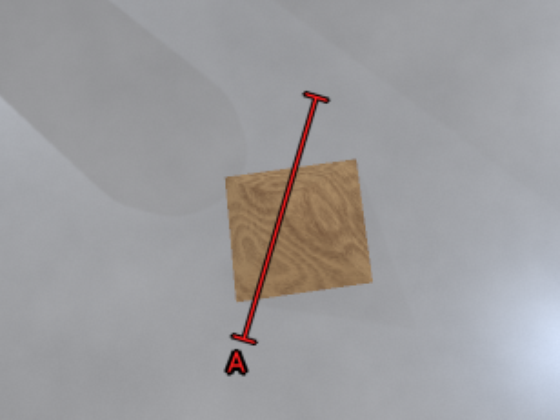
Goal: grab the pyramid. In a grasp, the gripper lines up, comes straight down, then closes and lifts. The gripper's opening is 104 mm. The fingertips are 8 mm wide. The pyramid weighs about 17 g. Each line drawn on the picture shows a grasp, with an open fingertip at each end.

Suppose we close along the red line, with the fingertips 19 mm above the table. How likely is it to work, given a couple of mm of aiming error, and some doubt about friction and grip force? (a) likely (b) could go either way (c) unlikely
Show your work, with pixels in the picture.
Open fingertips: (243, 339) and (316, 97)
Way in: clear.
The fingers overlap it by 8 mm from their tips.
They meet a corner or a slope.
That's too steep for friction to hold.
Answer: c
